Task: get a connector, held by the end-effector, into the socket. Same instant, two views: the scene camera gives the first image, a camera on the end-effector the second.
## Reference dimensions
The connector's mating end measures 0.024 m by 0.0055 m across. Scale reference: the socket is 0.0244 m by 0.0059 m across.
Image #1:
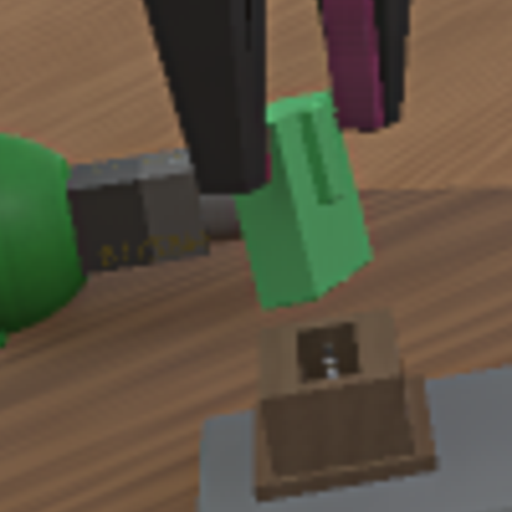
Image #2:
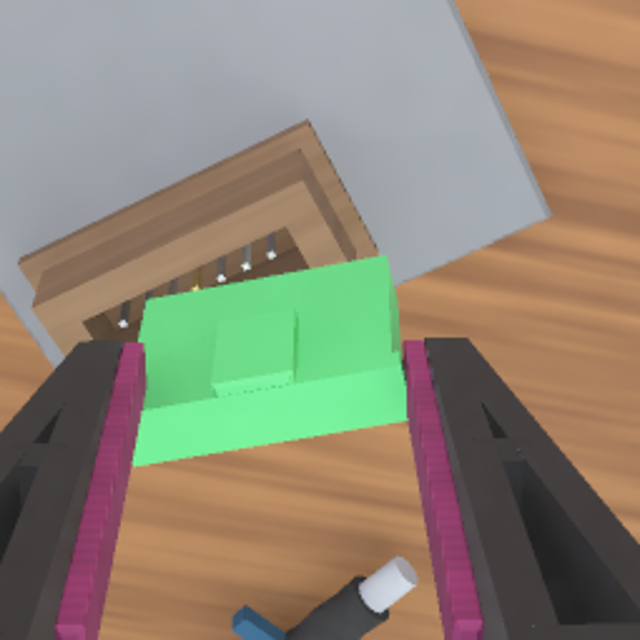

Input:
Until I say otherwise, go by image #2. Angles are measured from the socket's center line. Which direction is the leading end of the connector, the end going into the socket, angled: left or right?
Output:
right
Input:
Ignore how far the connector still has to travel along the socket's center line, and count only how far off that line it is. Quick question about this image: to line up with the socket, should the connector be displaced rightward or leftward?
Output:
It should be displaced leftward.
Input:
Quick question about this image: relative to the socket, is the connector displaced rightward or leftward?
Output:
It's displaced rightward.
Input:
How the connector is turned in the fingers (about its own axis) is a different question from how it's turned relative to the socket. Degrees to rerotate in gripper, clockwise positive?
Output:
+13°
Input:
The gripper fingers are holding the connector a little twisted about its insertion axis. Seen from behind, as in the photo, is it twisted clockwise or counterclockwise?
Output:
Counterclockwise
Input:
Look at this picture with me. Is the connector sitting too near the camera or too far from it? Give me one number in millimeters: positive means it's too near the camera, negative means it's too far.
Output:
+5.1 mm
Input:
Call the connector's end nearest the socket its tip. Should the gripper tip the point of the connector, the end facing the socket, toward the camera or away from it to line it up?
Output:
Away from it
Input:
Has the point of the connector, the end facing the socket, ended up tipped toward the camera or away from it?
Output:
Toward the camera
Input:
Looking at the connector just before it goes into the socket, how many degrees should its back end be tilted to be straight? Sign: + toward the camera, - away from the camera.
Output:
+6°
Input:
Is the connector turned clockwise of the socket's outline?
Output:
Yes.
